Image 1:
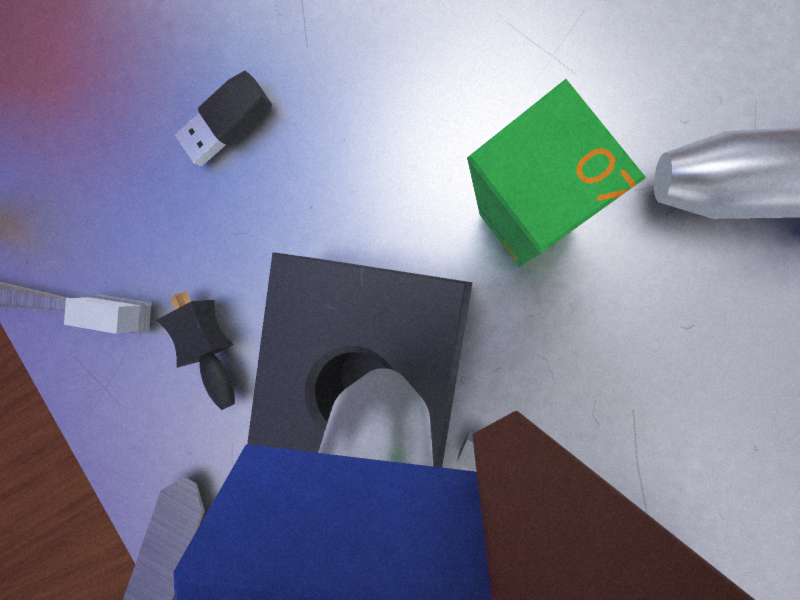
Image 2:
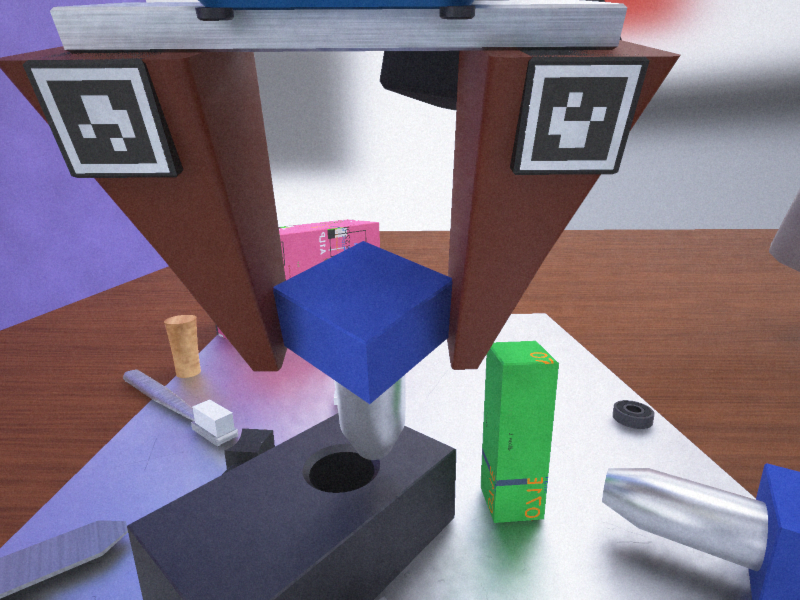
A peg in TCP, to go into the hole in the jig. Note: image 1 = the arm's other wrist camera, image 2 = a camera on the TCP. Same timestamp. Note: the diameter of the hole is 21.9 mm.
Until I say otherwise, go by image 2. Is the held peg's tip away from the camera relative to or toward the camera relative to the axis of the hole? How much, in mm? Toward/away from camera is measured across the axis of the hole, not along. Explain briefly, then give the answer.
Image 2: tip at (374, 444), hole at (341, 466)
Image 1: tip at (383, 391), hole at (352, 395)
Let g be the gap along the axis, d the offset away from image 2's camera, and s the offset to the right in image 2
s ≈ 10.9 mm
In image 2 it looks 5.7 mm out along the axis: 0.81 g + 0.59 d - 0.02 s = 5.7
In image 1 it looks 3.7 mm across the axis (down is positive): -1.0 d + 0.01 s = 3.7
Solving: g = 9.9 mm, d = -3.6 mm
Answer: 3.6 mm toward
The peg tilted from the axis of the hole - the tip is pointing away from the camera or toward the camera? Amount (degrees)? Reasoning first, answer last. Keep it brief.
If it were straight, the peg would be seen about 56° from end-on
It's seen about 37° from end-on
Its tail end leans 56 - 37 = 19° toward the camera, so its tip points away from the camera
Answer: 19° away
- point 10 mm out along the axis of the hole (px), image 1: (338, 406)
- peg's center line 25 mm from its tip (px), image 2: (370, 390)
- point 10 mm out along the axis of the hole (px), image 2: (340, 440)
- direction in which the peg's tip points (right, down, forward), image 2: [0.00, 0.82, 0.58]
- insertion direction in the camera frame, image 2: [0.01, 0.96, 0.28]
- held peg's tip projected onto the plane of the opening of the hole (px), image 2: (374, 470)
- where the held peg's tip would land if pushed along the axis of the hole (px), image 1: (393, 382)
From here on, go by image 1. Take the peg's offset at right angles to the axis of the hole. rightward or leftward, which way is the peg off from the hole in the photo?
rightward
